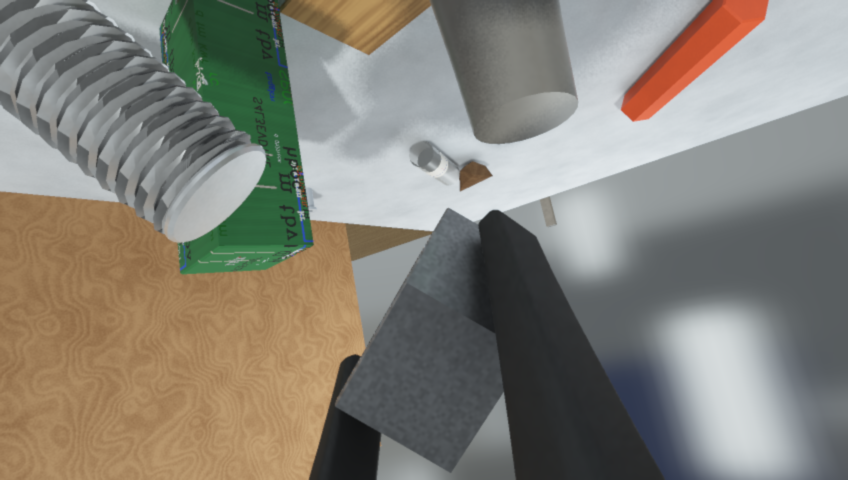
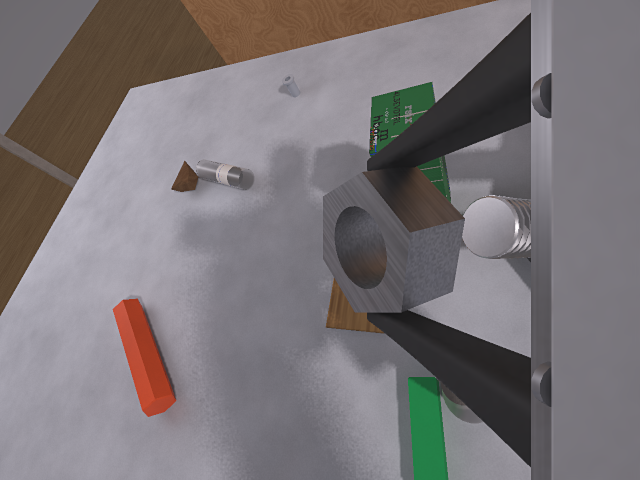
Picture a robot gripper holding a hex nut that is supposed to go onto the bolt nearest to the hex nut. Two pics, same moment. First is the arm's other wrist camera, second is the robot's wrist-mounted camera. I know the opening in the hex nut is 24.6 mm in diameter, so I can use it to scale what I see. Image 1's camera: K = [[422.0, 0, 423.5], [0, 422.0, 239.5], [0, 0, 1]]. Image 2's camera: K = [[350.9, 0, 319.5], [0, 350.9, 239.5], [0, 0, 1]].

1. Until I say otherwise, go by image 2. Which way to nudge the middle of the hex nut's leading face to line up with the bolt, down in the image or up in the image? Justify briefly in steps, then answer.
Leading end at (409, 234), bolt at (486, 227)
Gap along the axis ≈ 36.7 mm
Pushed straight on, it lands at (480, 235)
Its miss has a component of 8.5 px down in the image
Scale that way ≈ 2.7 px/mm
Offset = 8.5 / 2.7 = 3.1 mm
So: up
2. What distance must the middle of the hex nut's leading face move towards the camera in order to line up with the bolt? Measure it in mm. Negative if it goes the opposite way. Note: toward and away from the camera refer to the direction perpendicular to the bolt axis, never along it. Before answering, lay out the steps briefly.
Image 2: leading end at (409, 234), bolt at (486, 227)
Image 1: leading end at (389, 307), bolt at (223, 196)
Let g be the gap along the axis, d the offset away from image 2's camera, and s the offset downward in image 2
s ≈ 3.1 mm
In image 2 it looks 22.2 mm out along the axis: 0.56 g + 0.83 d - 0.02 s = 22.2
In image 1 it looks 34.7 mm out along the axis: 0.95 g + 0.25 d - 0.2 s = 34.7
Solving: g = 36.6 mm, d = 2.1 mm
So: 2.1
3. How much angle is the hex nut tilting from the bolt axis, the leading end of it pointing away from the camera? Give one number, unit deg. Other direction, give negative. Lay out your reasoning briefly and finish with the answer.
Leading end at (409, 234)
20 mm back along its center line: (359, 247)
If it were straight, that would be at (358, 234)
The difference has a component of 0.4 px away from the camera
At about 2.09 px/mm, that's 0.4 / 2.09 = 0.2 mm
Its back end leans asin(0.2 / 20) = 1° that way, so its leading end points towards the camera
So: -1
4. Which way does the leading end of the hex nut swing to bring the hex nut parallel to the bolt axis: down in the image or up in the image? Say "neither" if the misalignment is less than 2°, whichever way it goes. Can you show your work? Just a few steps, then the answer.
Leading end at (409, 234)
20 mm back along its center line: (359, 247)
If it were straight, that would be at (358, 234)
The difference has a component of 13.5 px down in the image
At about 3.43 px/mm, that's 13.5 / 3.43 = 3.9 mm
Its back end leans asin(3.9 / 20) = 11° that way, so its leading end points up in the image
So: down
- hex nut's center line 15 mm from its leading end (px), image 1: (457, 346)
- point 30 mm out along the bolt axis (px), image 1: (349, 300)
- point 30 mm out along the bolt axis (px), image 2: (429, 225)
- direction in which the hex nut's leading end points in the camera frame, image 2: [0.85, -0.20, 0.49]
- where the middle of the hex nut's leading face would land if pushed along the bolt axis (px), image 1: (237, 181)
